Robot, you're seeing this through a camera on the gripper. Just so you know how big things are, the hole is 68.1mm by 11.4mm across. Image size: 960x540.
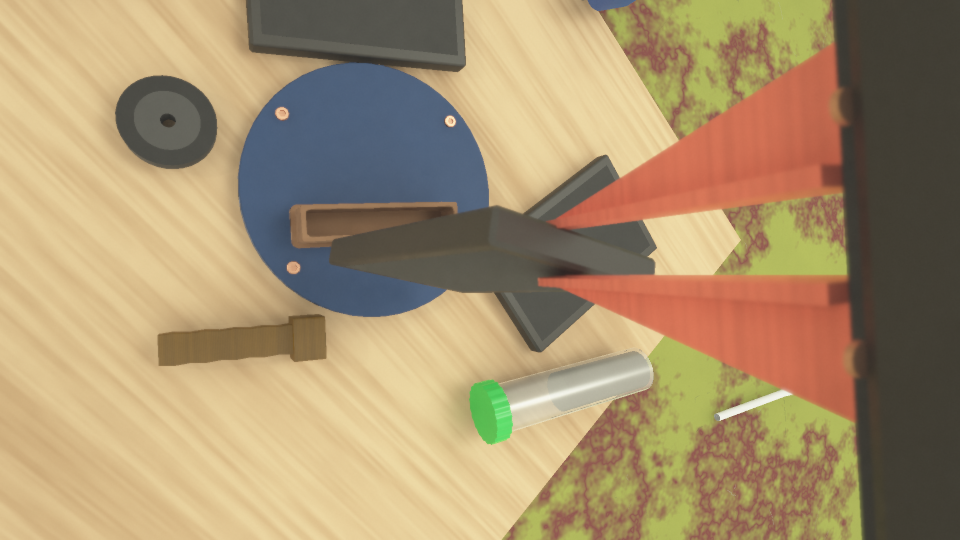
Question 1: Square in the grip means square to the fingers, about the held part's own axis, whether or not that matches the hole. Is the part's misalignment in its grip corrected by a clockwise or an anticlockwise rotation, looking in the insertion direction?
Anticlockwise

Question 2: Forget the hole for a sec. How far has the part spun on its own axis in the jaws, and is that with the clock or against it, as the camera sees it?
15.2 degrees with the clock

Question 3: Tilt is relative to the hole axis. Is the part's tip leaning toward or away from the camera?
It's leaning toward the camera.

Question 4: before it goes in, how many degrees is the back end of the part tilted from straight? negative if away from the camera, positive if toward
-11.7°

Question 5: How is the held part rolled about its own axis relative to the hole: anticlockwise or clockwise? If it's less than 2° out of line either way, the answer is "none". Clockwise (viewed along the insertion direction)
Clockwise

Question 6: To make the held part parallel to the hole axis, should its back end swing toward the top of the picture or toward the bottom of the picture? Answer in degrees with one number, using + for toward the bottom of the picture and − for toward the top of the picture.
0.0
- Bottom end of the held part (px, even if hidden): (402, 268)
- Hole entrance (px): (384, 220)
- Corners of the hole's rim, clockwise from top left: (305, 209), (453, 206), (454, 230), (307, 236)
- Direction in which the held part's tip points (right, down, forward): [-0.60, 0.04, 0.80]
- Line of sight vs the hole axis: 16.8°
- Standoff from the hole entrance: 14.7 mm
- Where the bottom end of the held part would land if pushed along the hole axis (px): (392, 268)
